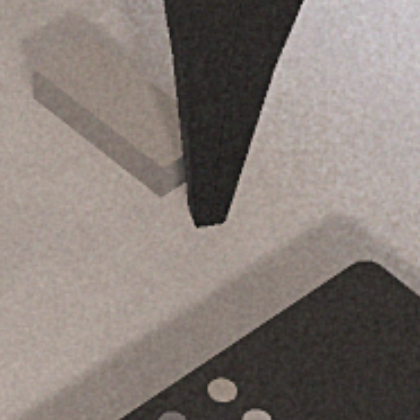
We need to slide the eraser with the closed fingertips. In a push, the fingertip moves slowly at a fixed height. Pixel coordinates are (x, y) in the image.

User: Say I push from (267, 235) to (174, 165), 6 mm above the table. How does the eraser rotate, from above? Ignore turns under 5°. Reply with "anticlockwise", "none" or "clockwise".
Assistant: none
